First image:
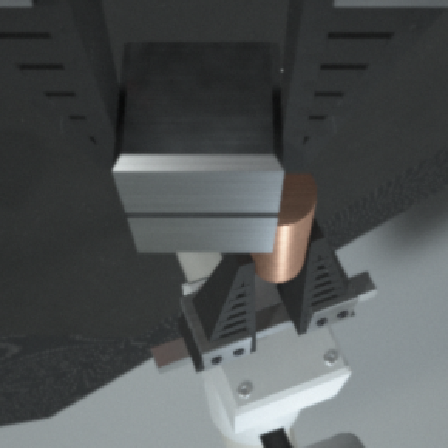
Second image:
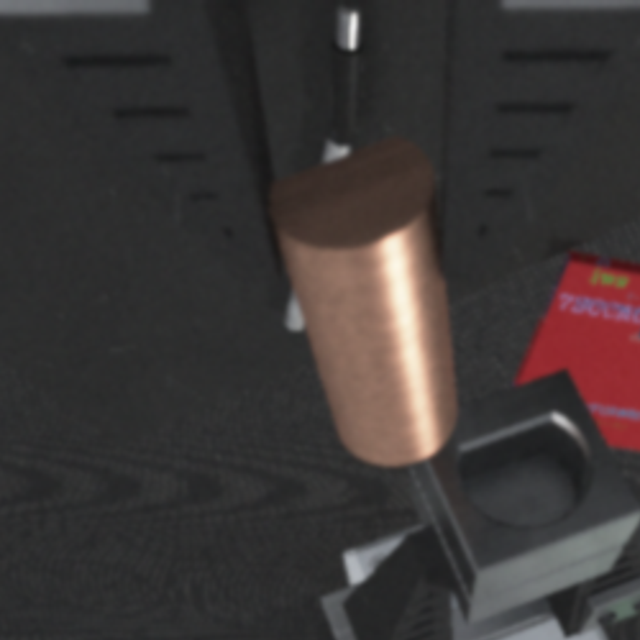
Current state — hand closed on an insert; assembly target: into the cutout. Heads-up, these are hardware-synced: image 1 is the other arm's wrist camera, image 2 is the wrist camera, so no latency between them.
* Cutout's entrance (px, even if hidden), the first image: (206, 197)
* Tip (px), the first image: (280, 192)
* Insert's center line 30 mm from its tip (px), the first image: (277, 250)
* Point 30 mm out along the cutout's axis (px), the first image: (212, 273)
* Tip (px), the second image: (396, 414)
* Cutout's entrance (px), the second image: (524, 465)
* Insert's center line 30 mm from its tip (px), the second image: (358, 224)
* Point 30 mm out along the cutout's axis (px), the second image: (558, 330)
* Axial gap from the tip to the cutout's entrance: 10 mm
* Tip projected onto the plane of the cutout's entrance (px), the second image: (397, 451)
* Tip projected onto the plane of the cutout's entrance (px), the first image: (285, 161)
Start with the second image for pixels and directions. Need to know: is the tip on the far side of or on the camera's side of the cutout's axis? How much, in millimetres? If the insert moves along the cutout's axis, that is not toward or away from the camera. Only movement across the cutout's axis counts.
0 mm
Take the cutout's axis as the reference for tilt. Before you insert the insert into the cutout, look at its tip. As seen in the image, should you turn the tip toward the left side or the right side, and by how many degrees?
The left side, 7 degrees
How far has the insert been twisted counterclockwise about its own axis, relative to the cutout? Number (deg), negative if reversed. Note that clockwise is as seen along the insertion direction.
1
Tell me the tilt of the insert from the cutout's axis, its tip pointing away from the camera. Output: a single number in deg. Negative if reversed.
-5
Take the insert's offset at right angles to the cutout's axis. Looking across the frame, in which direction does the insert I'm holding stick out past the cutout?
To the left.
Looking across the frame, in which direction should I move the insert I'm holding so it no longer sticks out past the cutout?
To the right.
